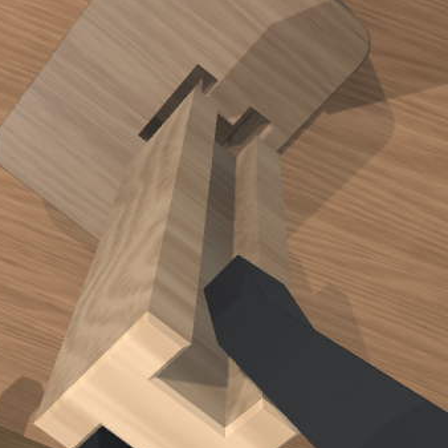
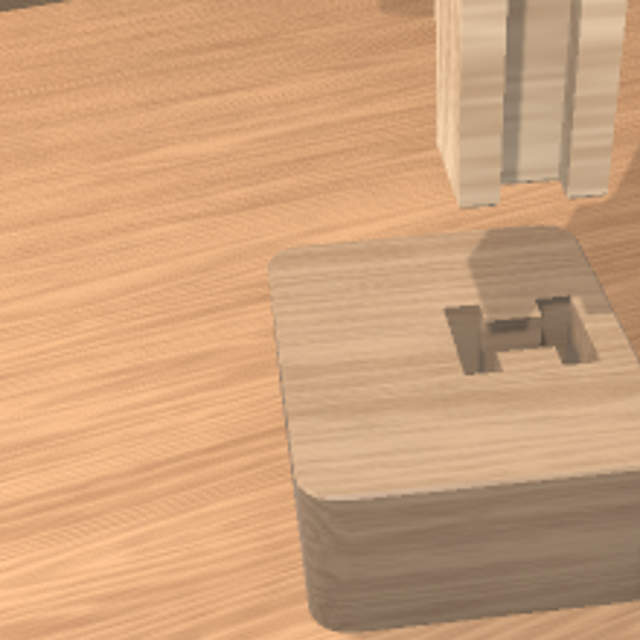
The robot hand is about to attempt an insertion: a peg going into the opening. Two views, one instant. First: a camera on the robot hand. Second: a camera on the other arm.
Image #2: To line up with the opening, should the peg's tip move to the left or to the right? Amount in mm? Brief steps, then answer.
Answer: Leading end at (518, 169), opening at (519, 333)
Gap along the axis ≈ 39.4 mm
Pushed straight in, it lands at (512, 330)
Its miss has a component of 7.2 px to the left
Scale that way ≈ 4.1 px/mm
Offset = 7.2 / 4.1 = 1.8 mm
Answer: Right, 1.8 mm
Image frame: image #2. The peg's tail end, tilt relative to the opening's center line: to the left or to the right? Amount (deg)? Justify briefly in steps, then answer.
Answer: Leading end at (518, 169)
30 mm back along its center line: (525, 26)
If it were straight, that would be at (524, 24)
The difference has a component of 1.5 px to the right
At about 4.88 px/mm, that's 1.5 / 4.88 = 0.3 mm
Its tail end leans asin(0.3 / 30) = 1° that way, so its leading end points to the left
Answer: Right, 1°
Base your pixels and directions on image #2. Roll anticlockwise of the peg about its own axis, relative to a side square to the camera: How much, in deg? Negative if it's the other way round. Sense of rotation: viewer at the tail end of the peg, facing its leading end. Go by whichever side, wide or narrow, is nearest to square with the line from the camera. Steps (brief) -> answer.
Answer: Across its leading end, its midline runs from (451, 175) to (585, 164)
Square to the camera, that would run from (450, 168) to (587, 171)
So it's rolled about 13° anticlockwise
Answer: +13
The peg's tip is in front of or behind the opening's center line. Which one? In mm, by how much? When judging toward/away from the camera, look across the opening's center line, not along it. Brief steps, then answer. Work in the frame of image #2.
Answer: Image #2: leading end at (518, 169), opening at (519, 333)
Image #1: leading end at (201, 158), opening at (202, 128)
Let g be the gap along the axis, d the offset away from image #2's camera, and s the offset to the right in image #2
s ≈ -1.8 mm
In image #2 it looks 35.1 mm out along the axis: 0.87 g + 0.49 d = 35.1
In image #1 it looks 9.1 mm out along the axis: 0.29 g - 0.62 d + 0.73 s = 9.1
Solving: g = 39.4 mm, d = 1.6 mm
Answer: Behind, 1.6 mm
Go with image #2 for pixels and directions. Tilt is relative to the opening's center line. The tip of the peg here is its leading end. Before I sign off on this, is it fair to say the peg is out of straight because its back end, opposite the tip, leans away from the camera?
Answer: No
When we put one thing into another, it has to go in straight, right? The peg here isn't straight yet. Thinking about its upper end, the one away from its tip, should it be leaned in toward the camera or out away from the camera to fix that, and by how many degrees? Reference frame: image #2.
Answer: Out away from the camera, 3 degrees.
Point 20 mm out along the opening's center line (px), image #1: (202, 146)
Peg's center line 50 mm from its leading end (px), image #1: (190, 229)
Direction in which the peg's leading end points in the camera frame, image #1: [0.25, -0.45, 0.86]
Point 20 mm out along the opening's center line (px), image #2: (522, 255)
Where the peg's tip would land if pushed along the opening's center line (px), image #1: (203, 122)
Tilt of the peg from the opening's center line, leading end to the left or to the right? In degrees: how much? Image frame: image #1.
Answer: Right, 2°
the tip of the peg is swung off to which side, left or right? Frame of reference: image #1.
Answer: right
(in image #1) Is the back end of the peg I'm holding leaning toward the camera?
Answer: No.
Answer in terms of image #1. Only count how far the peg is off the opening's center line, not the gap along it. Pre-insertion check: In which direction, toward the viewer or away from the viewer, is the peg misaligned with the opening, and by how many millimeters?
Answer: Toward the viewer, 2.3 mm
